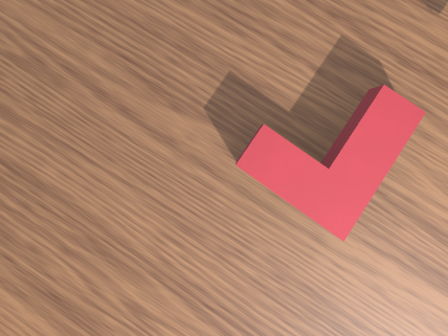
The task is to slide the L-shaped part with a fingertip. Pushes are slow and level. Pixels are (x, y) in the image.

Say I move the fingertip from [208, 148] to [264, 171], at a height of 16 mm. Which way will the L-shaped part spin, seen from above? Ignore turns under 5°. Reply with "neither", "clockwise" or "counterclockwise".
counterclockwise
